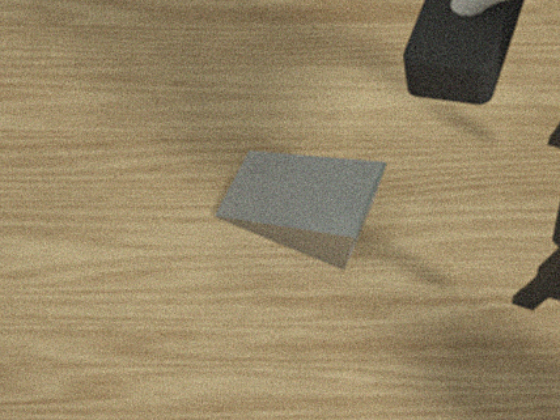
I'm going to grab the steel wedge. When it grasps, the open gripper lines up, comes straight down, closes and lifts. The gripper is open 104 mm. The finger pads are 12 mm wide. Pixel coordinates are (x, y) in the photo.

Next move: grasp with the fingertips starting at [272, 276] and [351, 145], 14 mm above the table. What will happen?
It's held firmly, and lifts cleanly.
